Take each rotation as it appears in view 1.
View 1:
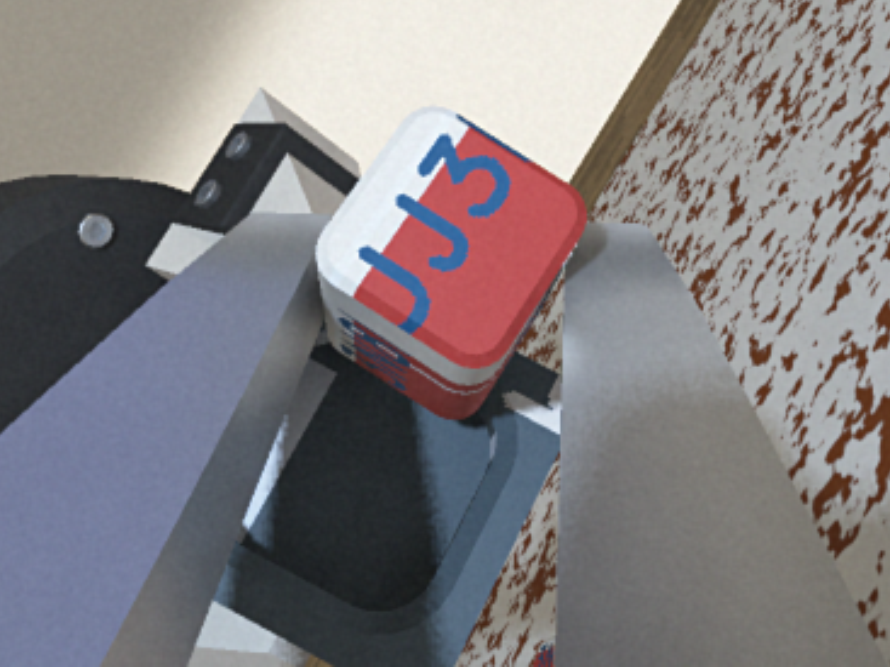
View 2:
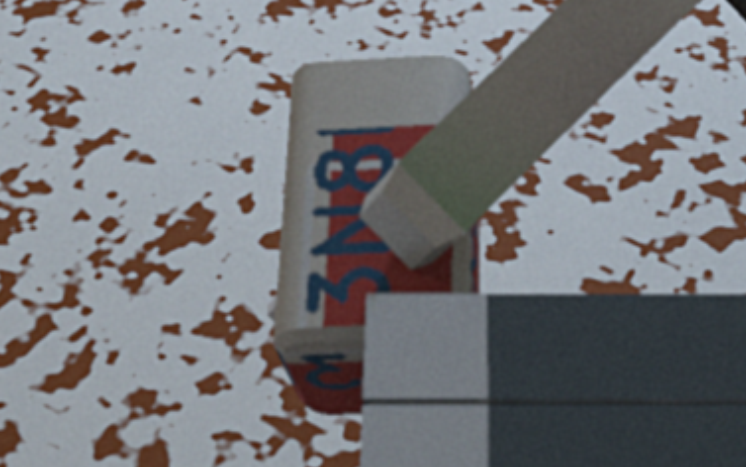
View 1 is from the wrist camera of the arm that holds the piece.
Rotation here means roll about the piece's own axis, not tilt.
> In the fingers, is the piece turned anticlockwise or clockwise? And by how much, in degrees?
Clockwise, 30°

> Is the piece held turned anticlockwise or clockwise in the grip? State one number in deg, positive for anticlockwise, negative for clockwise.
-30
